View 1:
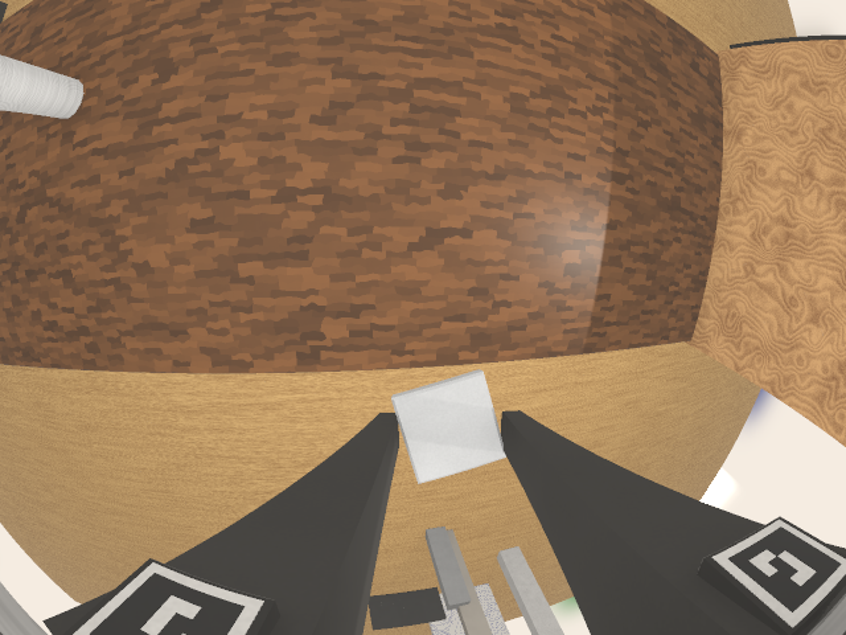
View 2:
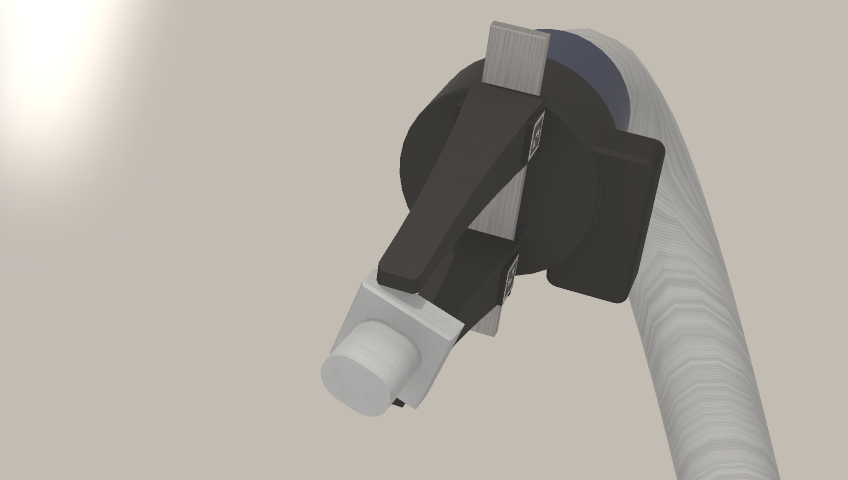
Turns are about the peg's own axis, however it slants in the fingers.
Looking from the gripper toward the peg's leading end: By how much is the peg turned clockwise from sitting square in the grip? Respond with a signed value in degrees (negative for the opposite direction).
-16.1

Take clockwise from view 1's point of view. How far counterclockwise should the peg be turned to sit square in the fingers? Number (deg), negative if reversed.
-16.1
